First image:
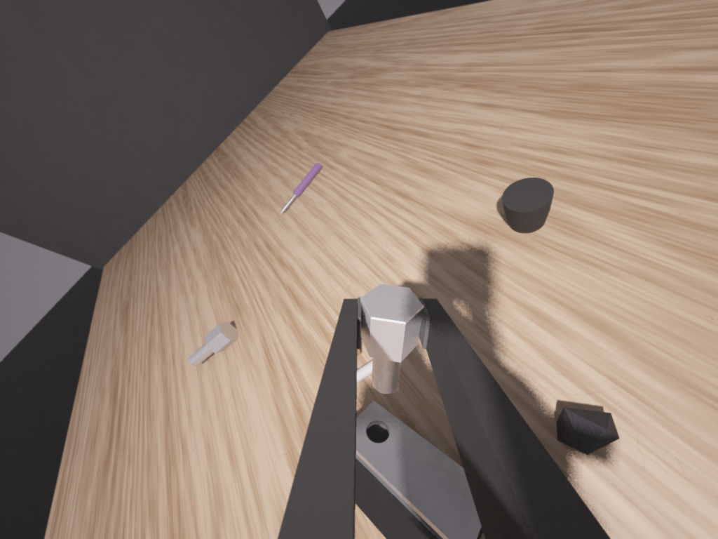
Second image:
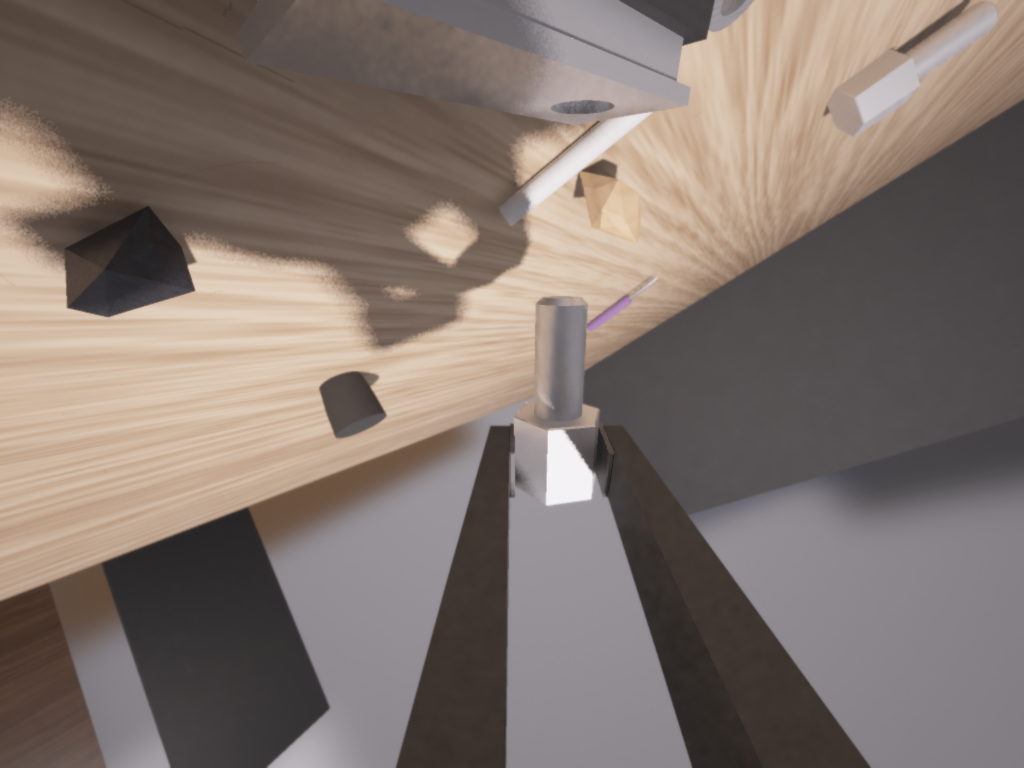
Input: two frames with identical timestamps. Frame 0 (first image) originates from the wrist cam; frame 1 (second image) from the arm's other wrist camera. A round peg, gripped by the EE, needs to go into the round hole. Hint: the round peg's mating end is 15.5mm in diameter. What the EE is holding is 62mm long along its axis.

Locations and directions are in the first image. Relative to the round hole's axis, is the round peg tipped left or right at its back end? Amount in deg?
1° right
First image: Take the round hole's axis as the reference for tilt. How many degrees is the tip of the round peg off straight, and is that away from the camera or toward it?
10°, away from the camera
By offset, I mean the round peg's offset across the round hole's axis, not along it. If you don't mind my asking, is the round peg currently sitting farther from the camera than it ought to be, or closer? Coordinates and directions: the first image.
closer
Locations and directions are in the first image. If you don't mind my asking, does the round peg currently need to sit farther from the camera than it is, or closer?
farther
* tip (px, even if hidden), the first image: (384, 383)
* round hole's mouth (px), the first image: (377, 431)
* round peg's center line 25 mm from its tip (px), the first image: (387, 354)
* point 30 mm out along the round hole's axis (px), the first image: (379, 398)
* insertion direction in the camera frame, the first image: [0.00, 0.92, 0.39]
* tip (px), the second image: (561, 297)
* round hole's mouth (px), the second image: (582, 107)
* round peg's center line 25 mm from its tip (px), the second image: (559, 378)
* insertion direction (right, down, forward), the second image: [0.00, -0.89, -0.45]
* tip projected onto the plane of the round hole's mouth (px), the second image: (573, 104)
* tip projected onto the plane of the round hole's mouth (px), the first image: (382, 436)
